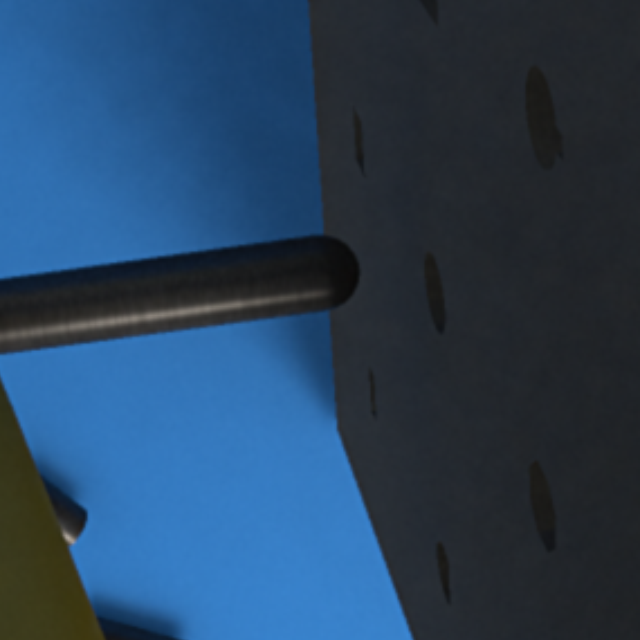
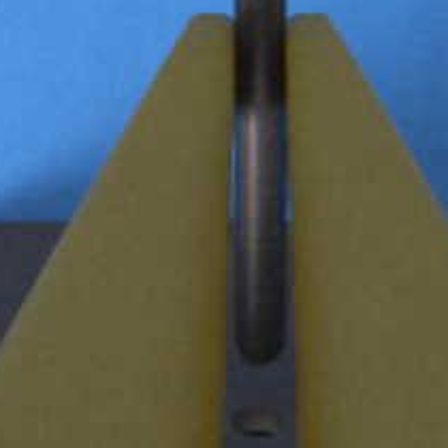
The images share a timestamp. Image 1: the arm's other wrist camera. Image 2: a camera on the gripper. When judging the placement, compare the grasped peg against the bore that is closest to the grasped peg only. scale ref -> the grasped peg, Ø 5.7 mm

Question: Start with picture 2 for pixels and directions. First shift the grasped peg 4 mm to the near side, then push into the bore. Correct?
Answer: Yes. It's already straight, so go ahead.
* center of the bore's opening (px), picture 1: (434, 292)
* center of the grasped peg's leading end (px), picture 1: (358, 267)
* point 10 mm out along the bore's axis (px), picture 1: (291, 312)
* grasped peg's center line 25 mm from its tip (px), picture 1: (18, 314)
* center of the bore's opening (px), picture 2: (257, 420)
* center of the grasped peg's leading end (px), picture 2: (260, 361)
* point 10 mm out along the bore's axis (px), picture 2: (257, 337)
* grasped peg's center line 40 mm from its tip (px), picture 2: (260, 21)
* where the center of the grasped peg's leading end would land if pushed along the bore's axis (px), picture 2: (260, 396)
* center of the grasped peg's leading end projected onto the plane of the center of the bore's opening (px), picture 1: (419, 259)
